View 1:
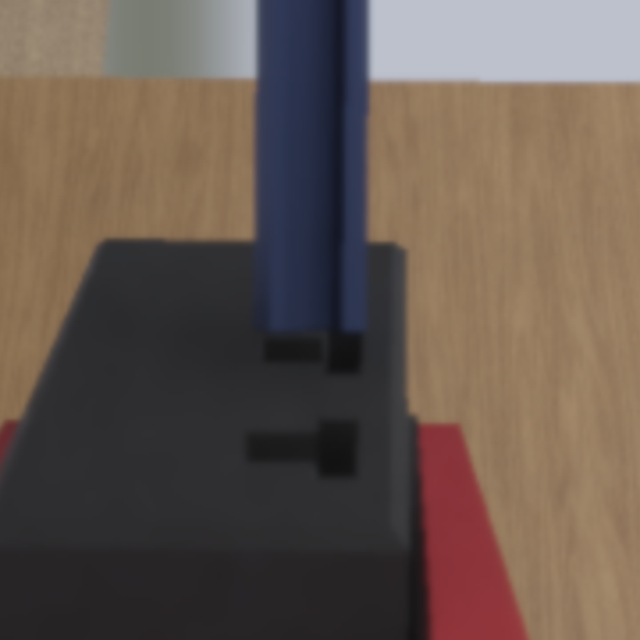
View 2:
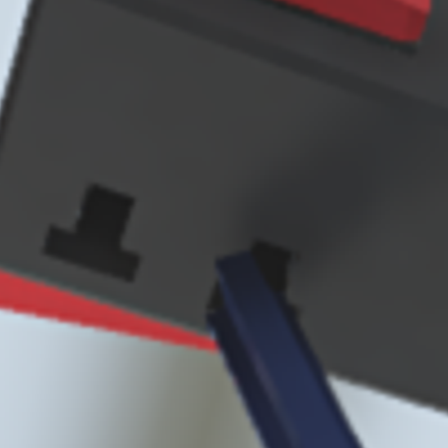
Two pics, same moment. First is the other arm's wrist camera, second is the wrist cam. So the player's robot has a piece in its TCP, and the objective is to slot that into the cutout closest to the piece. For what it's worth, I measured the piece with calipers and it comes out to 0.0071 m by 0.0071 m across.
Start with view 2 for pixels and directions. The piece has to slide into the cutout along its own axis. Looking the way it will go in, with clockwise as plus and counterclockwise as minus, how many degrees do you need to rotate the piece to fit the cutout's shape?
+29°
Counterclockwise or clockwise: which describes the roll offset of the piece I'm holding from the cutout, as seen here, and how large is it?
Counterclockwise, 29°.
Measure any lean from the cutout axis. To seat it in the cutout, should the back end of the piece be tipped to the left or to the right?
left
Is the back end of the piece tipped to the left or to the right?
right
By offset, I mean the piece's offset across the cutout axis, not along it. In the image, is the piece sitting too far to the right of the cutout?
No
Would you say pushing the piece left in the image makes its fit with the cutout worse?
Yes
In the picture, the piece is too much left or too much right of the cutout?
Too much left
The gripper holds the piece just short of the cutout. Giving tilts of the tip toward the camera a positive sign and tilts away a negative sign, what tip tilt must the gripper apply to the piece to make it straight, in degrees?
-2°
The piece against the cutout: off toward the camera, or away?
toward the camera
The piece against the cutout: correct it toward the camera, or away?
away
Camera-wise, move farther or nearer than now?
Farther
